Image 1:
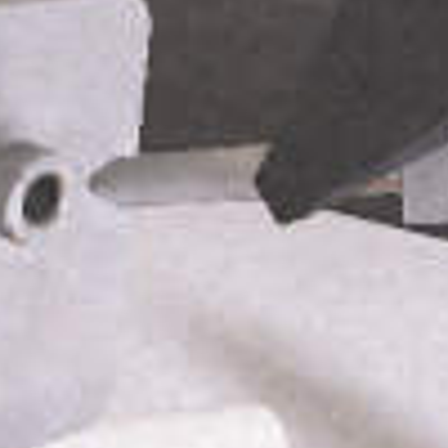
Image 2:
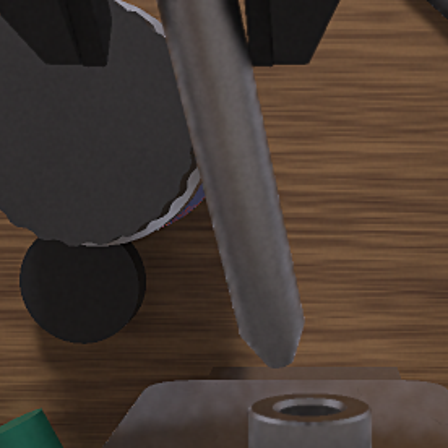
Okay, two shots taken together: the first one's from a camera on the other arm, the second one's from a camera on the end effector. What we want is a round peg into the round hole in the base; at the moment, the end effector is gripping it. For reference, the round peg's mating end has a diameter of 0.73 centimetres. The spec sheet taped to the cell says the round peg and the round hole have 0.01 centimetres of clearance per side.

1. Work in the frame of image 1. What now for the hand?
Tilt the round peg's tail end 20.8° toward the bottom of the picture, pivoting on its tip. Shift the round peg 5.0 mm toward the bottom of the picture and 1.4 mm to the near side. Then slide it straight in.
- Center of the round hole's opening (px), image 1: (44, 201)
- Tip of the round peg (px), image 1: (94, 184)
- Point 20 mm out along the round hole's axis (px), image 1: (145, 243)
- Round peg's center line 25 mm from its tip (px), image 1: (248, 173)
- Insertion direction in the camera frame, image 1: [-0.58, -0.24, 0.78]
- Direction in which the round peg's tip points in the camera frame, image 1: [-0.70, 0.09, 0.71]
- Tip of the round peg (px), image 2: (280, 360)
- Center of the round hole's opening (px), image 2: (309, 406)
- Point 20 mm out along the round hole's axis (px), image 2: (309, 234)
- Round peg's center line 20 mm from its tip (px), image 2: (241, 191)
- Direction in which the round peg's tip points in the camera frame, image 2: [0.17, 0.80, 0.57]
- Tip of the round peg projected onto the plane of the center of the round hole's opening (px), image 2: (280, 415)
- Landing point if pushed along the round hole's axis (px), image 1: (63, 171)
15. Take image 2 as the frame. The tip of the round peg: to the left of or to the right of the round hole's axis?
Left
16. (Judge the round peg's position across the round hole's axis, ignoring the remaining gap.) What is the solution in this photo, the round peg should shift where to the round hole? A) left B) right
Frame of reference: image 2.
B
